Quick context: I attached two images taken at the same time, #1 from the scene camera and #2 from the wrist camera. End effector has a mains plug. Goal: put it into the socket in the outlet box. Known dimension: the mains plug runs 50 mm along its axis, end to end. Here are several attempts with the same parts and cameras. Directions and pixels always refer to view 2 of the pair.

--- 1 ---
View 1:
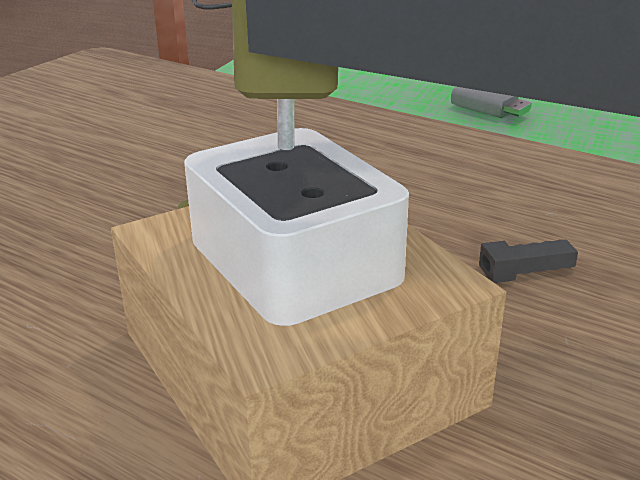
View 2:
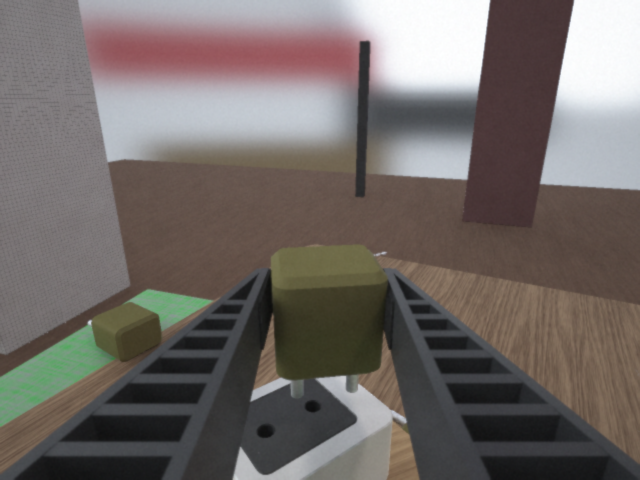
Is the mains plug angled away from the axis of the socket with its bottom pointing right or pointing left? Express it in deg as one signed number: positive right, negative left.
0
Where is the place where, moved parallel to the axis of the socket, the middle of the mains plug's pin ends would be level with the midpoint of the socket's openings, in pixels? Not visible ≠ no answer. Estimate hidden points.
(324, 410)

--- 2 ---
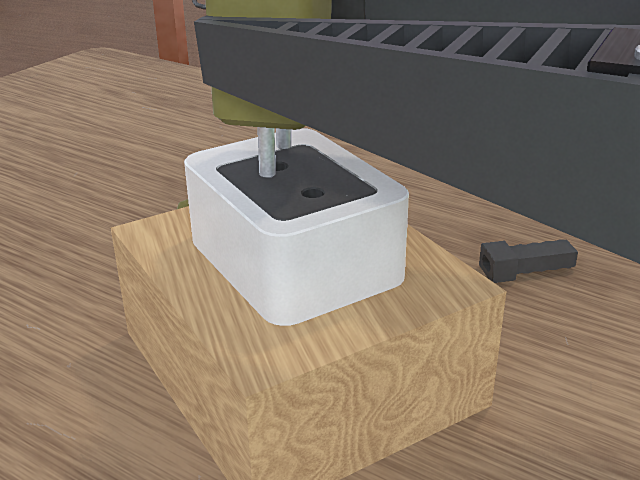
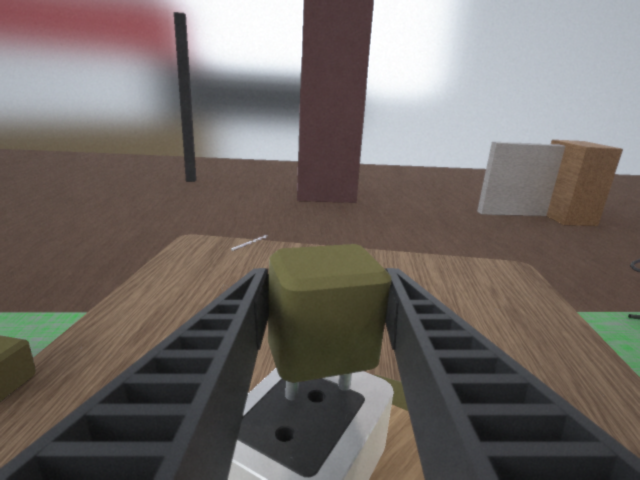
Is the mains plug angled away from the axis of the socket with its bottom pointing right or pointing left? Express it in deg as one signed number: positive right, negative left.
-1
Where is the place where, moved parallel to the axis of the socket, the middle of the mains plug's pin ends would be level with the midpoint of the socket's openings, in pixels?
(318, 394)

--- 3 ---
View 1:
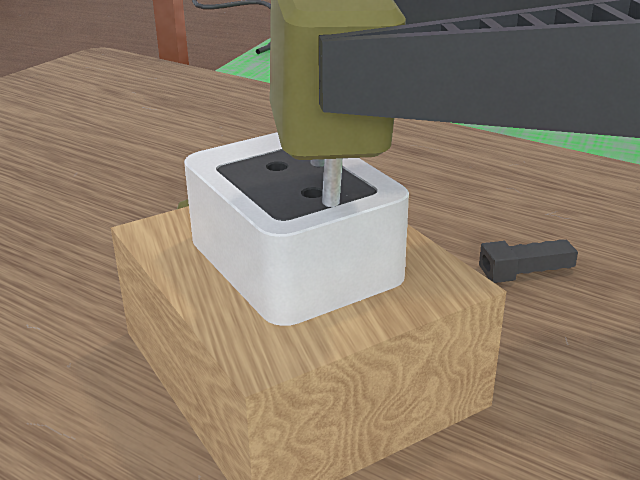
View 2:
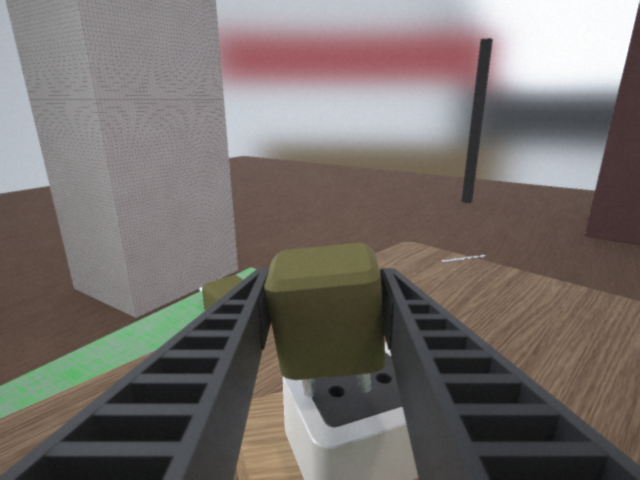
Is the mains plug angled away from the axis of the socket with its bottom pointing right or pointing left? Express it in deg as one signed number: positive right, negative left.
6
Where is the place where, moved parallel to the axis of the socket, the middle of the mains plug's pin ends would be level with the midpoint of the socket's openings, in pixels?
(337, 397)

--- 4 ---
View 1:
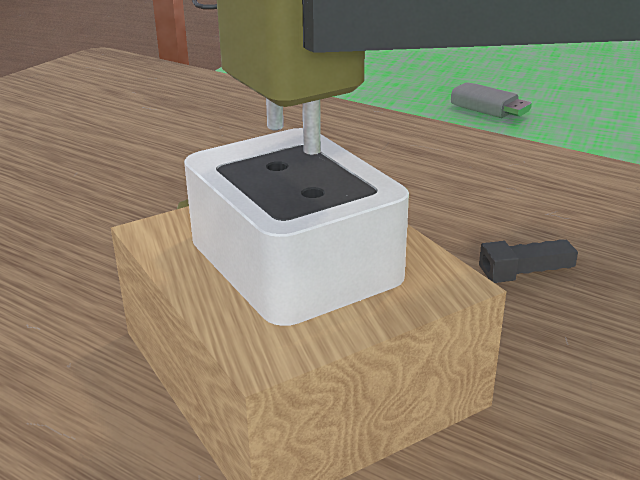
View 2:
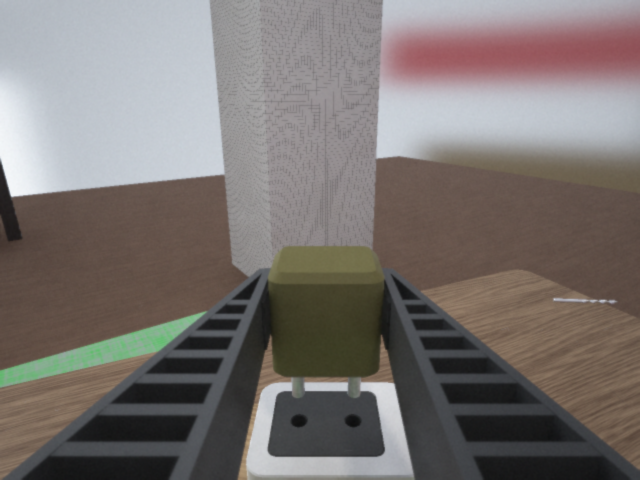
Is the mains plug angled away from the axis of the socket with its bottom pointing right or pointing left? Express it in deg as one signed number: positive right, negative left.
0
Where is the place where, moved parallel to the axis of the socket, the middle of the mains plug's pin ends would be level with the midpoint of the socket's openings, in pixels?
(326, 420)
